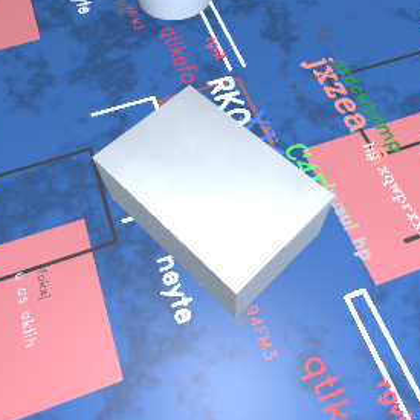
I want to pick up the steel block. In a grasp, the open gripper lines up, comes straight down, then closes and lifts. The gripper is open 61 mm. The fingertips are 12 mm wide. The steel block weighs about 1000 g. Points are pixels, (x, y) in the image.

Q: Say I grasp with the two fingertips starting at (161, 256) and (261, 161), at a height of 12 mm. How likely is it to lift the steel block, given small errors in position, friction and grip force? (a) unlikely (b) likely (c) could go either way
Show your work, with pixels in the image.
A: Way in: clear.
The fingers overlap it by 20 mm from their tips.
Width at the pads: 52 mm
Once gripped, the pads press on it head-on.
Weight: about 1000 g
Center of mass: (211, 197), 2 mm horizontally from the middle of where it's gripped
The pads can hold that.
Answer: b
